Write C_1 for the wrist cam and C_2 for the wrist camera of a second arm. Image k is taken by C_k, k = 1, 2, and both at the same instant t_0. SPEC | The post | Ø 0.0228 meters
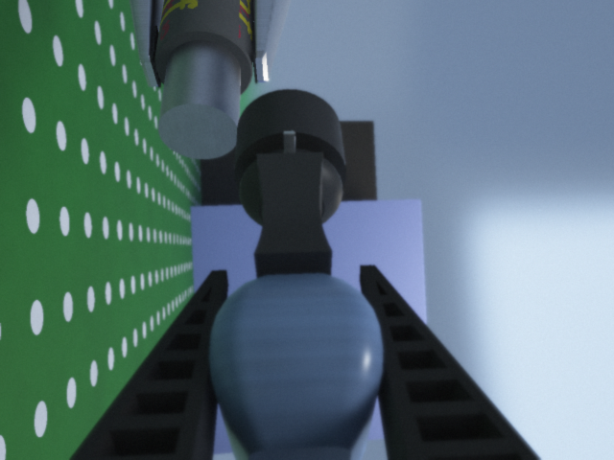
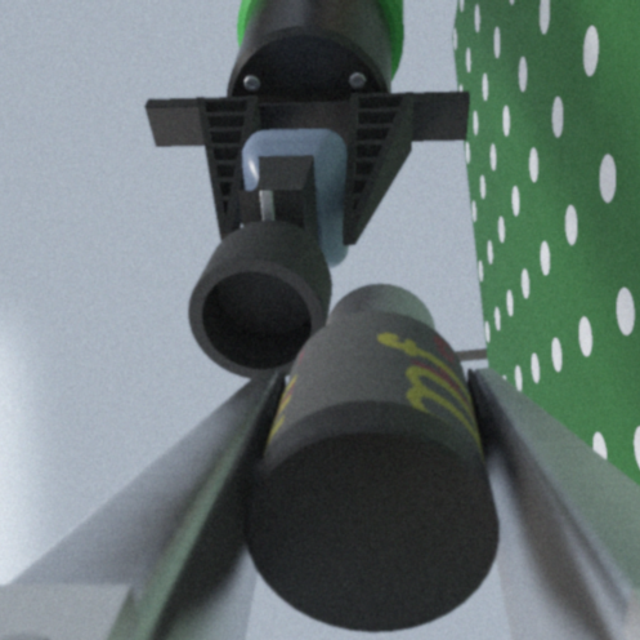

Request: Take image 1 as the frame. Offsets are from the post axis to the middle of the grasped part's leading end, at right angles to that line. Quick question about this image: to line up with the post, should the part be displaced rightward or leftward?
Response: It should be displaced leftward.
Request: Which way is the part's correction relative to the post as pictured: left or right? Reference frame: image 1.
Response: Left
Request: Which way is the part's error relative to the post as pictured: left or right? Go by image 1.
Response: Right
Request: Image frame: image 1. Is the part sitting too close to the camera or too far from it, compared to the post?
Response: Too close
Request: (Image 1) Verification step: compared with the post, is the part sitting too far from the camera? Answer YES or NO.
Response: NO
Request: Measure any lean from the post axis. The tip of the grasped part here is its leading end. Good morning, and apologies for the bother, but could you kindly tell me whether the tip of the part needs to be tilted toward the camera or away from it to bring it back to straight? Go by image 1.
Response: Toward
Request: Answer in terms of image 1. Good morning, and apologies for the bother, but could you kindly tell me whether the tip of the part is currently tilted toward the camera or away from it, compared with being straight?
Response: Away
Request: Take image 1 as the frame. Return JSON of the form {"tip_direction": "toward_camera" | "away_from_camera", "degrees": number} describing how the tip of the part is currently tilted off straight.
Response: {"tip_direction": "away_from_camera", "degrees": 8}
